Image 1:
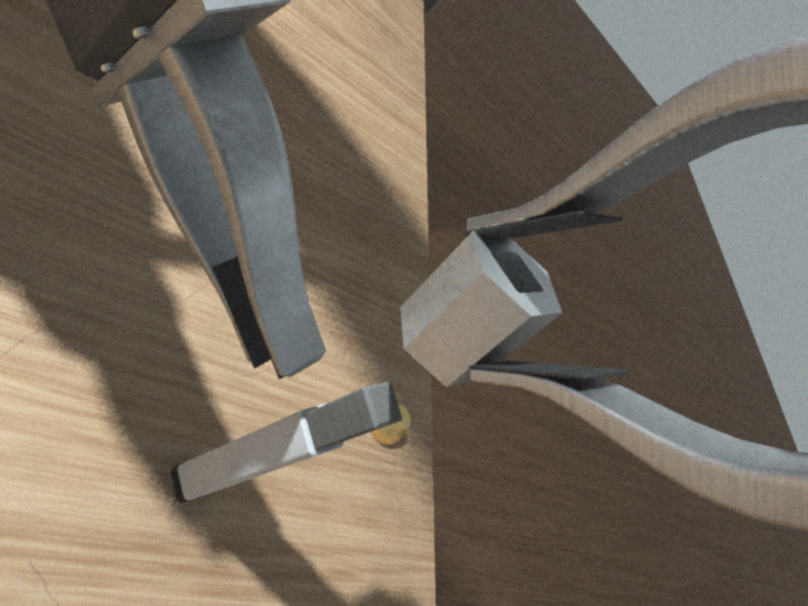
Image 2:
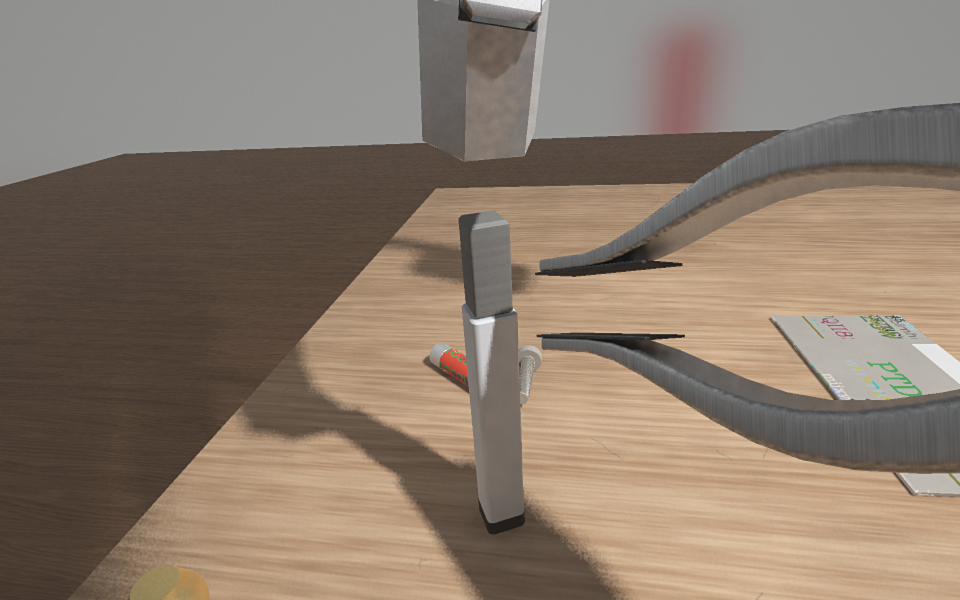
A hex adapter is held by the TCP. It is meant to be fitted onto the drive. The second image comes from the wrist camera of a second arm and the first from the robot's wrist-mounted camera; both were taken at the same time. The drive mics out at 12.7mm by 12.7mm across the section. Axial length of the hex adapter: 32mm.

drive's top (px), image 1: [385, 403]
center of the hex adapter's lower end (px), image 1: [439, 343]
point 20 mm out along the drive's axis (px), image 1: [433, 384]
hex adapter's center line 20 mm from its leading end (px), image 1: [485, 301]
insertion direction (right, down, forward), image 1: [-0.69, 0.39, 0.61]
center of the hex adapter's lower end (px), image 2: [480, 137]
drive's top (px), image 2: [483, 217]
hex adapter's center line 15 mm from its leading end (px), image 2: [482, 77]
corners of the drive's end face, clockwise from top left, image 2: [461, 215], [494, 209], [505, 219], [471, 225]
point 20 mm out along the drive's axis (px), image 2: [478, 149]
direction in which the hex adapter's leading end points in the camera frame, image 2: [-0.04, 0.76, 0.65]
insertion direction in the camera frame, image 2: [0.06, 0.89, 0.45]
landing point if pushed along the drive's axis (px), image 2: [485, 228]
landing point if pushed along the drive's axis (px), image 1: [380, 370]
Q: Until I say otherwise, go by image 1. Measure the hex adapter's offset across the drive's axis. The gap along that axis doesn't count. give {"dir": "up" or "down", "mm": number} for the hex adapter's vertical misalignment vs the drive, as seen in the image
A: {"dir": "up", "mm": 9.7}
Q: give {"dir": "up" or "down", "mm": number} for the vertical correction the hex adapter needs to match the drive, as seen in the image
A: {"dir": "down", "mm": 9.7}
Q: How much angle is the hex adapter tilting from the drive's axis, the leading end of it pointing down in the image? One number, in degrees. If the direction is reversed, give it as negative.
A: 15
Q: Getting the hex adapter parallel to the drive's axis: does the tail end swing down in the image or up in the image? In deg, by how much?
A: 15° down
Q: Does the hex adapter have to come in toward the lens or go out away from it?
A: in
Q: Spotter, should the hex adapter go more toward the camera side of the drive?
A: Yes
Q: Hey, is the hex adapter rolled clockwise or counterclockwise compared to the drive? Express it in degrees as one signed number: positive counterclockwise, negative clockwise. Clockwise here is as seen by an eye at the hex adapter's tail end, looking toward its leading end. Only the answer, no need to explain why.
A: -2
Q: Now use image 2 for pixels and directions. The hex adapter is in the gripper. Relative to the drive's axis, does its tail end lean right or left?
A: right
